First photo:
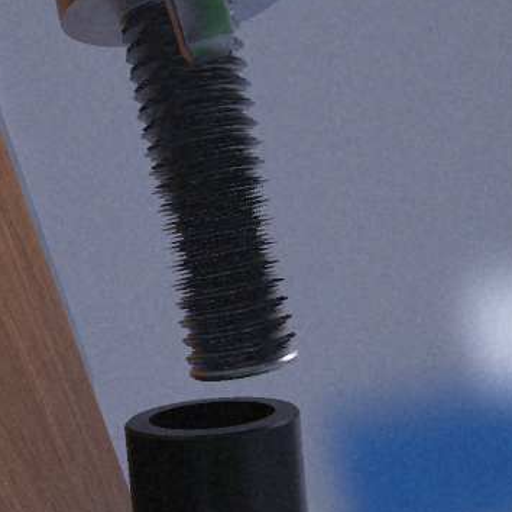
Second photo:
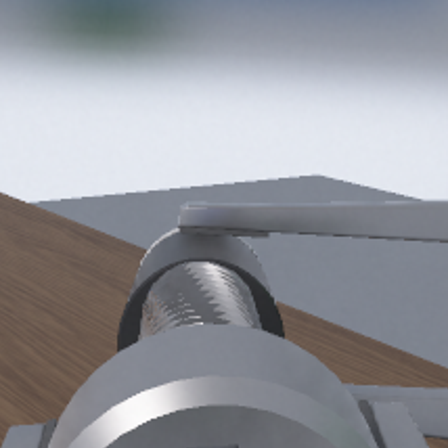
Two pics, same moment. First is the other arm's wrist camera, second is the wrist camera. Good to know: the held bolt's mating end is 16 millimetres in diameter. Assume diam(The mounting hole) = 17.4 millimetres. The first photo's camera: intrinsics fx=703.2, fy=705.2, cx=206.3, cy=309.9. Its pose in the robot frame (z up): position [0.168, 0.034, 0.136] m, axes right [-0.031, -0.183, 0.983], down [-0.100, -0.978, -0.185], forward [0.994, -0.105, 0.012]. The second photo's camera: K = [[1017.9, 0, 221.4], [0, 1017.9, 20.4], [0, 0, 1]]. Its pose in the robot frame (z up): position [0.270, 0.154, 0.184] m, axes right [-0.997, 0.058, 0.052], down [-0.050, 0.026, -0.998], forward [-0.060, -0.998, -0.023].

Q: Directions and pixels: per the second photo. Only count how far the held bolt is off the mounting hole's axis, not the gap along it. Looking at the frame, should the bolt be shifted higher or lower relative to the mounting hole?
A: Lower
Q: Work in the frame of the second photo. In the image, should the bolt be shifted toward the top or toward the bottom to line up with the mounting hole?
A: Toward the bottom
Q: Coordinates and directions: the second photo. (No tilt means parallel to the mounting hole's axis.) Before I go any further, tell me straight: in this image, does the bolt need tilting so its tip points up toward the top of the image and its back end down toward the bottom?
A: No
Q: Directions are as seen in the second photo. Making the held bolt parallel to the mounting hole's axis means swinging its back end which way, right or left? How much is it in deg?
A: left, 1 deg
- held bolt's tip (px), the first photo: [245, 367]
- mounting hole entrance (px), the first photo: [211, 414]
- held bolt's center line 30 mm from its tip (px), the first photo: [203, 149]
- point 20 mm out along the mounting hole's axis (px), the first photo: [199, 268]
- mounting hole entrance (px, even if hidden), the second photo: [201, 343]
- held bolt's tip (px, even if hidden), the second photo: [198, 316]
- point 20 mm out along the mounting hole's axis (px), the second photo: [201, 382]
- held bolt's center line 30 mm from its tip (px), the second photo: [205, 405]
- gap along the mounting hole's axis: 6 mm
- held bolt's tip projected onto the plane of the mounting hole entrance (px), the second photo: [198, 307]
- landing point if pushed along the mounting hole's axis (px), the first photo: [248, 409]
